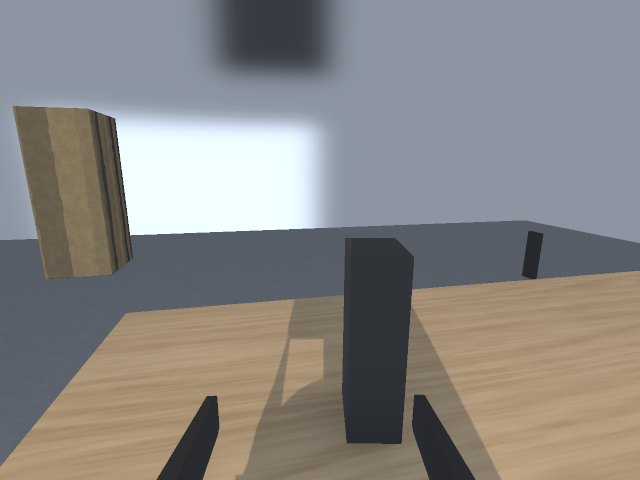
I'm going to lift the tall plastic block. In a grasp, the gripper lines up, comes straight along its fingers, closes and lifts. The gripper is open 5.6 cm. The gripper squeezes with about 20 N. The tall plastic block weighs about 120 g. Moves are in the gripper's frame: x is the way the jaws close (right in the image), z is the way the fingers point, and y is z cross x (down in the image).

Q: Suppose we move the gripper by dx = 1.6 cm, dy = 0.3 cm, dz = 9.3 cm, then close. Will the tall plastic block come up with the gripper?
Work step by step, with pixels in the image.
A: Open fingertips: (294, 295) and (392, 294)
Their height above the table: 7.6 cm
Way in: a finger hits the tall plastic block at (407, 324).
Answer: No

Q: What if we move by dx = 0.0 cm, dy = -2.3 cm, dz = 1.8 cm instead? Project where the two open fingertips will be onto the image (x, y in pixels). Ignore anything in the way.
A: (229, 308) and (402, 308)

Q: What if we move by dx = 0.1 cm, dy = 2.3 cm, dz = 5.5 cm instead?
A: (258, 368) and (378, 367)

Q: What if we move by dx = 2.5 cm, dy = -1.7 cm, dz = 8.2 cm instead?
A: (310, 267) and (417, 267)

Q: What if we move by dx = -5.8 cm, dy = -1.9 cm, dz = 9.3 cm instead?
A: (157, 257) and (260, 257)

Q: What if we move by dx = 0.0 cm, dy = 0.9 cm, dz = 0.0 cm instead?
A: (220, 436) and (411, 435)

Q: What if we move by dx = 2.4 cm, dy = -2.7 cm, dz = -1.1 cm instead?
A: (297, 347) and (533, 346)
